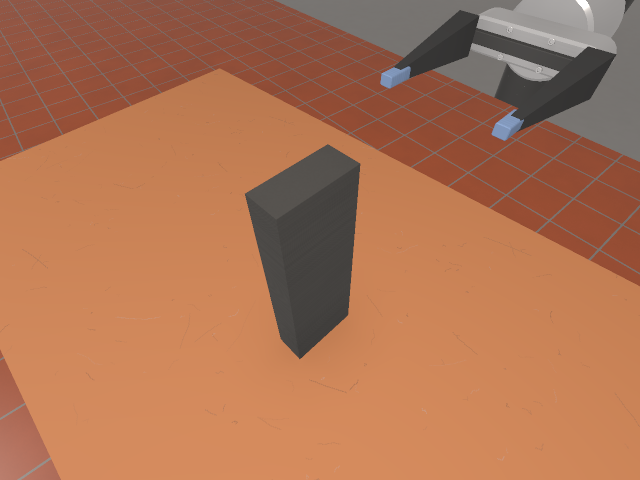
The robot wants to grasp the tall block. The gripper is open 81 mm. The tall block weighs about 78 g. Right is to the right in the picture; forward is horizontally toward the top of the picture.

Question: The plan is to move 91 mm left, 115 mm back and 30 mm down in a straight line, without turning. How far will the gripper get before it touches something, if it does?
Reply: All the way
